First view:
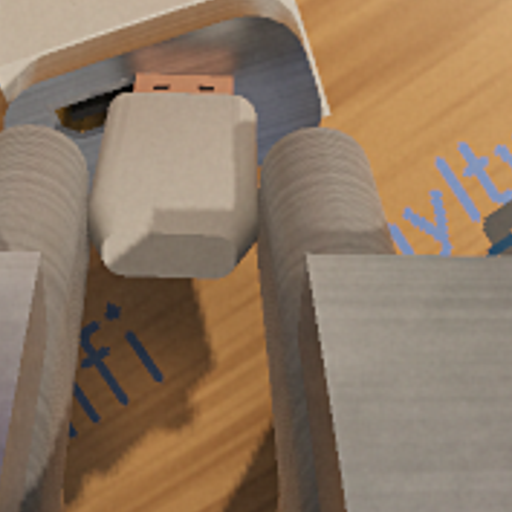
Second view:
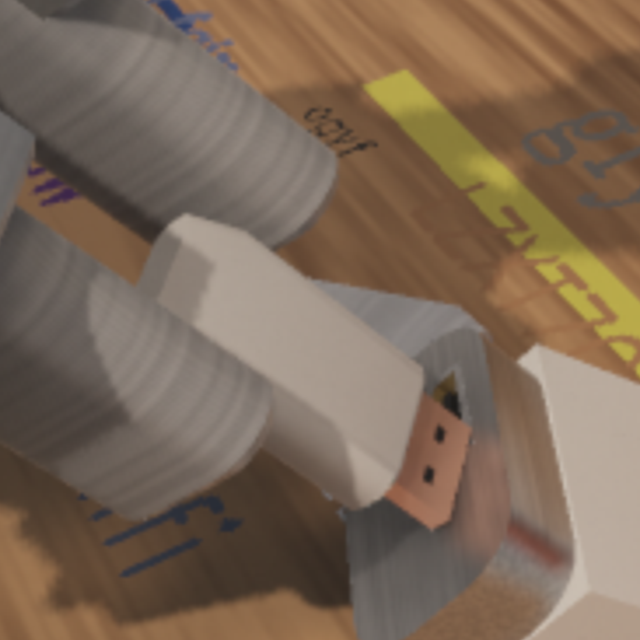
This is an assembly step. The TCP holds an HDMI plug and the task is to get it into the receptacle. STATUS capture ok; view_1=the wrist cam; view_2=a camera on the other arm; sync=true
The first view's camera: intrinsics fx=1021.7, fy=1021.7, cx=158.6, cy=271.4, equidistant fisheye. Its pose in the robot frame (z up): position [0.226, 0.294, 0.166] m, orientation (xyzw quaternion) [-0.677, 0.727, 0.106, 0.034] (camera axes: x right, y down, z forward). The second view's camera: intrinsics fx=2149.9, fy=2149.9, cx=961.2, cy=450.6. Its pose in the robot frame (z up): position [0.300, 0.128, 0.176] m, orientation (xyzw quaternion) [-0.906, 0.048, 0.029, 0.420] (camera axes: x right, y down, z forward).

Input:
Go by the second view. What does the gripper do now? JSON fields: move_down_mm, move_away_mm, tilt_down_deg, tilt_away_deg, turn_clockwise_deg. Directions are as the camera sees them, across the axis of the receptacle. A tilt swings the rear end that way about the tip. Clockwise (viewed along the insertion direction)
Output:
{"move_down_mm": -5.8, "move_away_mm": 10.8, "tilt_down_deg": 1, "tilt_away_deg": -3, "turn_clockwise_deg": -20}

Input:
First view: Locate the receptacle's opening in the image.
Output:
(105, 108)

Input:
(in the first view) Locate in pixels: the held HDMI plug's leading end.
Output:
(184, 88)

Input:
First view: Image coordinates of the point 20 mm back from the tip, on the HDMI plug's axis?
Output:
(178, 158)

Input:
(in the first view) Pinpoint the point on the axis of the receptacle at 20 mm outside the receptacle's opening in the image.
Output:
(96, 178)

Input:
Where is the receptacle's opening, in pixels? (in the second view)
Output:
(444, 418)

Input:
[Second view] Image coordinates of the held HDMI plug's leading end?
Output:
(448, 482)

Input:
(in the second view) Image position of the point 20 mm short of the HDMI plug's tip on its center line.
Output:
(314, 384)

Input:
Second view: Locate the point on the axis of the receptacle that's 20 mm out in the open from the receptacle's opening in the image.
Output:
(316, 325)

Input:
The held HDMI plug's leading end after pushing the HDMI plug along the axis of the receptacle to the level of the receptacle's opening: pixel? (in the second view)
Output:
(451, 484)

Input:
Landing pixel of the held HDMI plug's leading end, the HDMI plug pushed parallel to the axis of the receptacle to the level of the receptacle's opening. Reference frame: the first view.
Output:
(184, 86)

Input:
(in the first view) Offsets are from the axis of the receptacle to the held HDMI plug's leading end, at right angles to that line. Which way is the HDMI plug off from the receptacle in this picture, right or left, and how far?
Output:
Right, 11.4 mm

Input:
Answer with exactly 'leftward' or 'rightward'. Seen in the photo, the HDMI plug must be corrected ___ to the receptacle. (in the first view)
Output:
leftward
